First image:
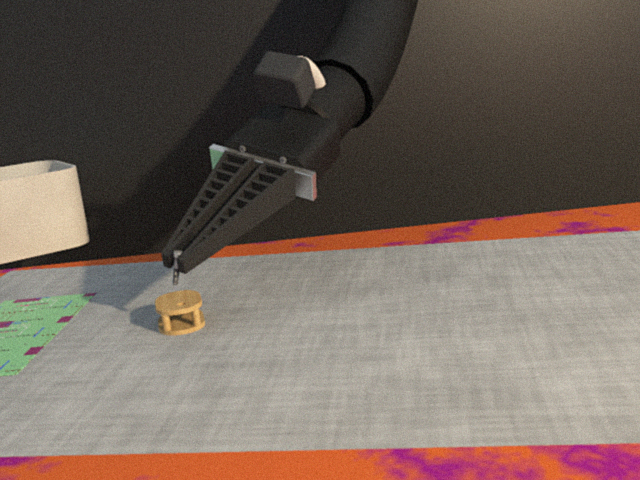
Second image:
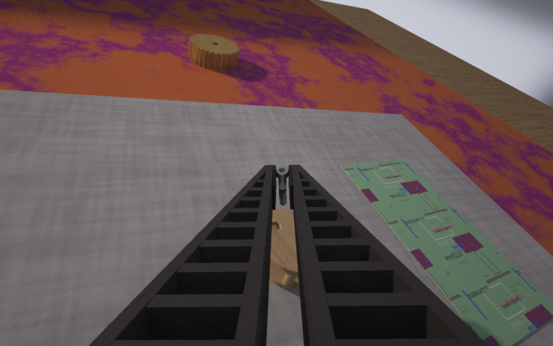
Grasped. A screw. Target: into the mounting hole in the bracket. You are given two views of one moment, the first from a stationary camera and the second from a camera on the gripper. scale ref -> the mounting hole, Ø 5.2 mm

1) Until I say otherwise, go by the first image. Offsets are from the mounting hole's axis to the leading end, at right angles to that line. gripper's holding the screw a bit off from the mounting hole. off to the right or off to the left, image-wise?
to the left
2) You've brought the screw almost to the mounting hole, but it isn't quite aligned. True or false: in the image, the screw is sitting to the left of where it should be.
True
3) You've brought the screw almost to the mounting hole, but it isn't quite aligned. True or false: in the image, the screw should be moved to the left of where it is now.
False
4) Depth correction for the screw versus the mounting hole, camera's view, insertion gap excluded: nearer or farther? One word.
farther
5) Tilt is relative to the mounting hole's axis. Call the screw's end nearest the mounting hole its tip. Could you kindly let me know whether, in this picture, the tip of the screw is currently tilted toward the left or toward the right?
The tip is tilted toward the left.
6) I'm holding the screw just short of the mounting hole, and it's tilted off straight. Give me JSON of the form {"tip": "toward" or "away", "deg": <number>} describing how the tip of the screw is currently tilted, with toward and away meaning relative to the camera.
{"tip": "away", "deg": 9}
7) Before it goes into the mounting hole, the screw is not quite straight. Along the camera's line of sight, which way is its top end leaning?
Toward the camera
